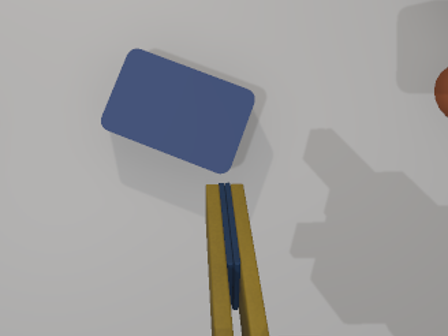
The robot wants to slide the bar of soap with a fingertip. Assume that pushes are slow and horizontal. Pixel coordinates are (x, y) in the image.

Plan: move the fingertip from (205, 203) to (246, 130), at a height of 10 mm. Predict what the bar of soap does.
It slides, and turns counterclockwise by about 35° (seen from above).
